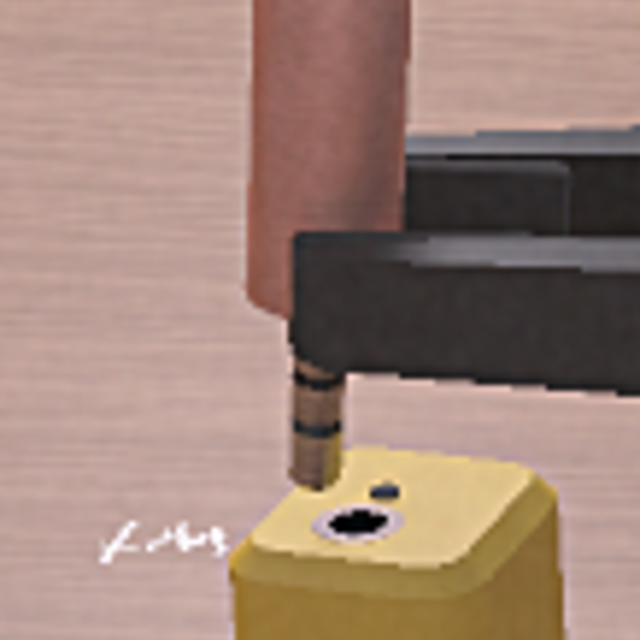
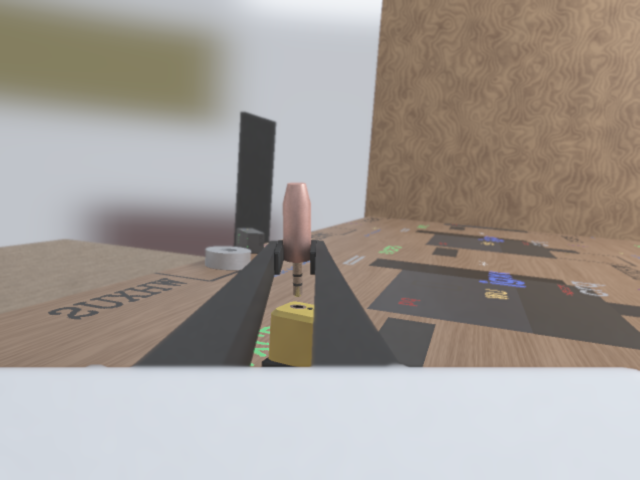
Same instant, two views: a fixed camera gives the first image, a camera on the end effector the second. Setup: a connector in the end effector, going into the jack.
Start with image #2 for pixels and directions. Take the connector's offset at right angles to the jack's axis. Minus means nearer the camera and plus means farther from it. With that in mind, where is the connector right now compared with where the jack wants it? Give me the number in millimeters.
+2.7 mm
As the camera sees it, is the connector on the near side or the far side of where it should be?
the far side
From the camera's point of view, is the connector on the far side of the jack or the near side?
The far side
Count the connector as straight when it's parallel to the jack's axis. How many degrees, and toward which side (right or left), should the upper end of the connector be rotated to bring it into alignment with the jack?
4° to the right
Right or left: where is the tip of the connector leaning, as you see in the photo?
right
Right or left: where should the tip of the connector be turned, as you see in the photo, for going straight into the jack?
left
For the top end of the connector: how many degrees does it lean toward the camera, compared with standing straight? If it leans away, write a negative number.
+5°
